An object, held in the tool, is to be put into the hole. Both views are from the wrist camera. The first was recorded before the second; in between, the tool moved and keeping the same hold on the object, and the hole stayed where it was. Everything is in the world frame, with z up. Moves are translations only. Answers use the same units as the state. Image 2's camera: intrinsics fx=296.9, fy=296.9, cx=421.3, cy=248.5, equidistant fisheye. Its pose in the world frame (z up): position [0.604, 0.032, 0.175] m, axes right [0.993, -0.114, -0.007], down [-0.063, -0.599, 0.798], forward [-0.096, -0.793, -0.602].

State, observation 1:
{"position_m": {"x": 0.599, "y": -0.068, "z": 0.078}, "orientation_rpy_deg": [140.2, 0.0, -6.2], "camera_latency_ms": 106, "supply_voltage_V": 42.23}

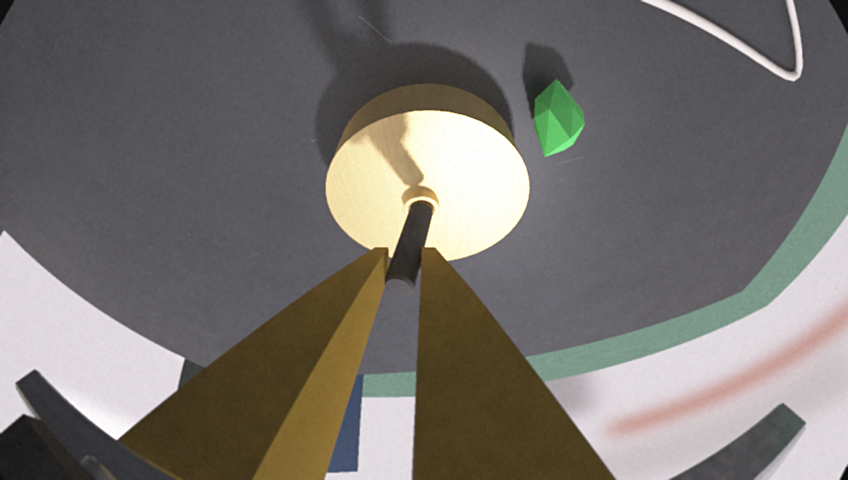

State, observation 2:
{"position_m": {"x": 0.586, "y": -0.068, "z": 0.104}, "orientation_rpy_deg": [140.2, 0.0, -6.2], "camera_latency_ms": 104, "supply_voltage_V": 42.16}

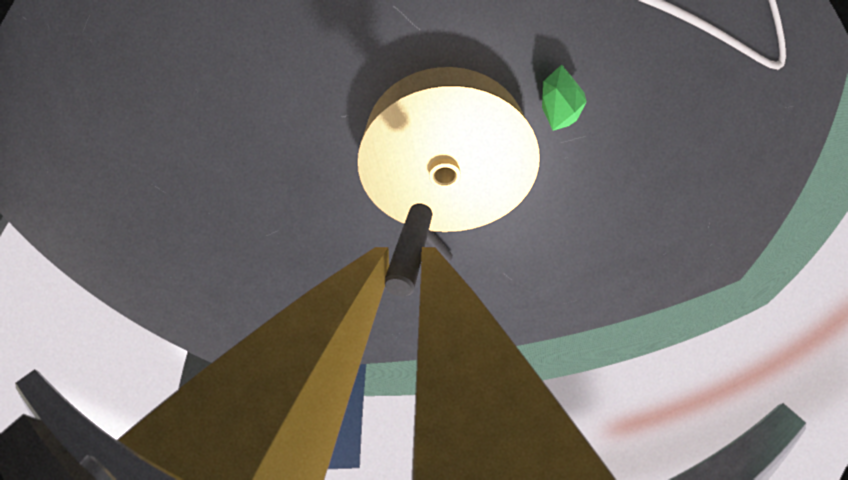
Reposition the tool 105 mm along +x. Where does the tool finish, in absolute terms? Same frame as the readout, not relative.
{"x": 0.691, "y": -0.068, "z": 0.104}
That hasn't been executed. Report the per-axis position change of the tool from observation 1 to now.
{"x": -0.013, "y": 0.000, "z": 0.026}
